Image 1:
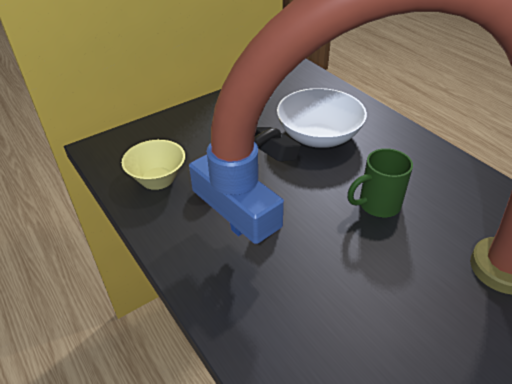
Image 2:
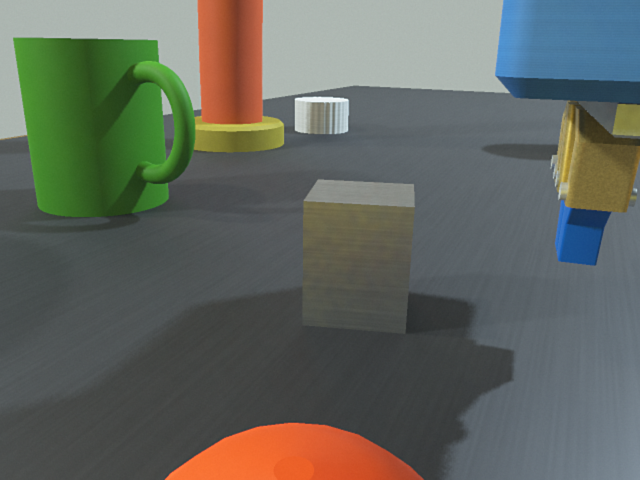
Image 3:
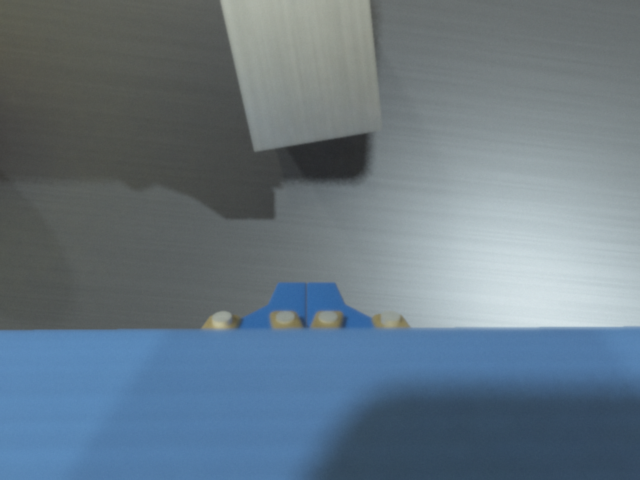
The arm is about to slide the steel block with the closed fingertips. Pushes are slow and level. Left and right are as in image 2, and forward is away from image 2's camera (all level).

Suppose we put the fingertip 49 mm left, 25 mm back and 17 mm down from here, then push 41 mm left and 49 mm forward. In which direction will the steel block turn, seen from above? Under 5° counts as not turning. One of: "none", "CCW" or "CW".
CW
